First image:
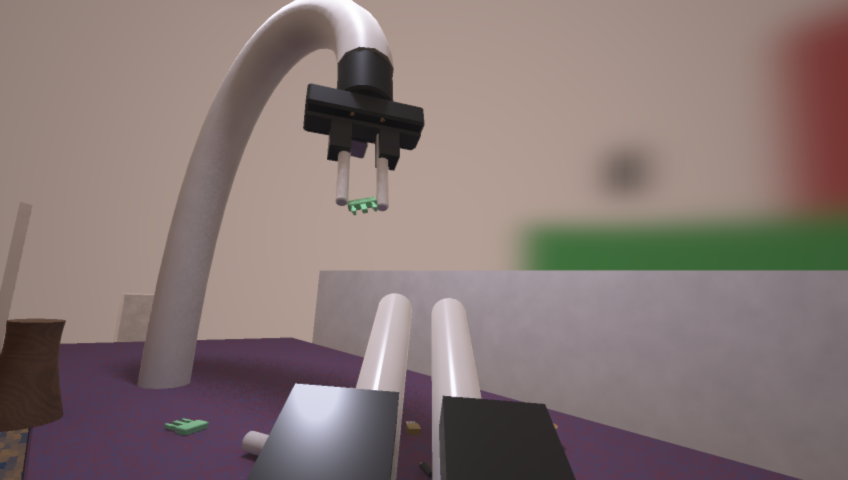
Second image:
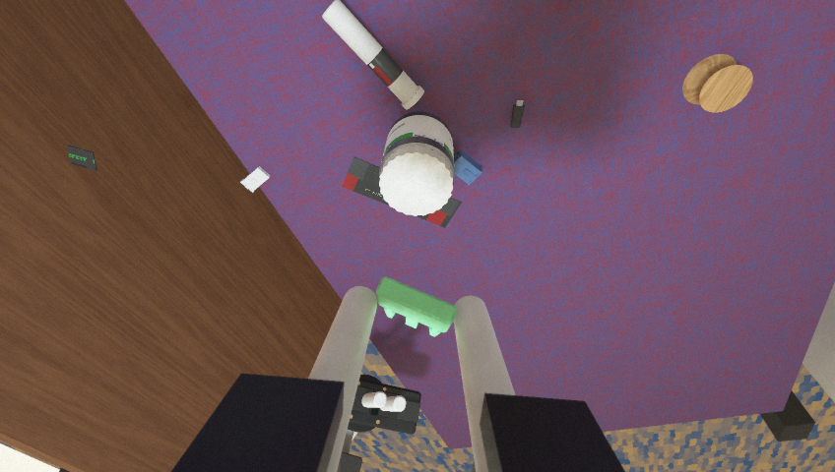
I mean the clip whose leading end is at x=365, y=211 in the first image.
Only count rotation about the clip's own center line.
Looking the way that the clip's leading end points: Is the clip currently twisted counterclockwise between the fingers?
no
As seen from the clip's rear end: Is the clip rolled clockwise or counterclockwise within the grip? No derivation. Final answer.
clockwise
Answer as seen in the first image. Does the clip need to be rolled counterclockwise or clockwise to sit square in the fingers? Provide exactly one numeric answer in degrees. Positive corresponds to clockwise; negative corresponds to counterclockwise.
18
